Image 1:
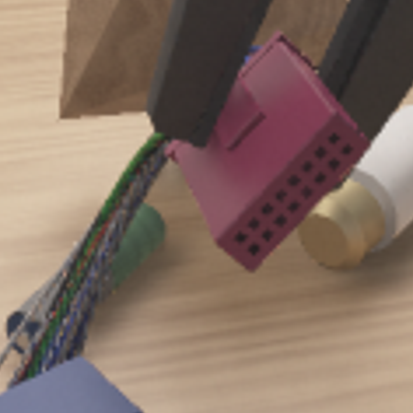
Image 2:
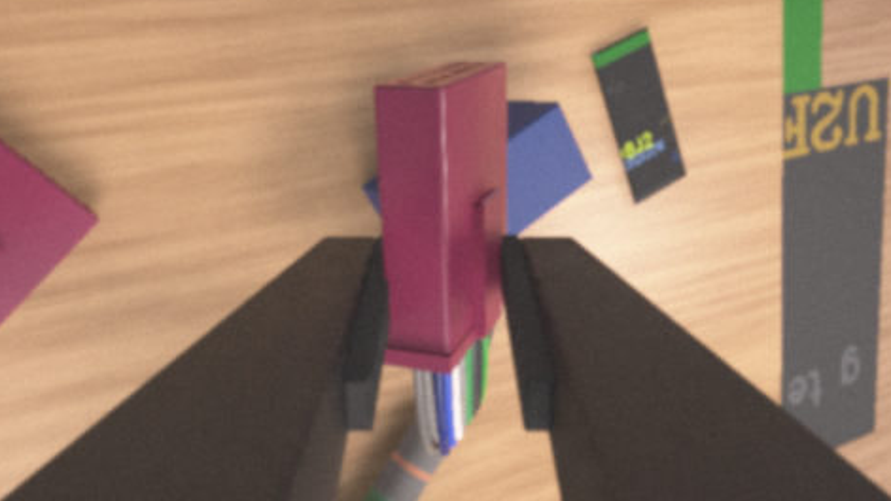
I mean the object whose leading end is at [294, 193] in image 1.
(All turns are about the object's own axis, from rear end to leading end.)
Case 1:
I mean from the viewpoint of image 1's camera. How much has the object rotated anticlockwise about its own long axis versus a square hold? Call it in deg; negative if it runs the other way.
-20
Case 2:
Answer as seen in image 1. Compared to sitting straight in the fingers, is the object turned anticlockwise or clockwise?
Clockwise
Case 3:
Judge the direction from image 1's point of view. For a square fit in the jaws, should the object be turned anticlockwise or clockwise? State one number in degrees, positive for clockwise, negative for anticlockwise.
-20
